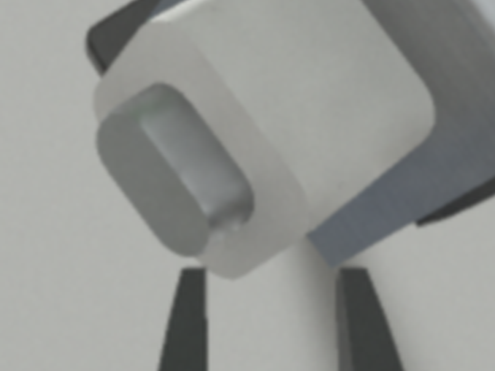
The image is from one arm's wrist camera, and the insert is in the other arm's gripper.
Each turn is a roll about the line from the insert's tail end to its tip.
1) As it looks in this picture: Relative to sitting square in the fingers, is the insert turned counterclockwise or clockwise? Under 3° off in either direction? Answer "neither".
counterclockwise
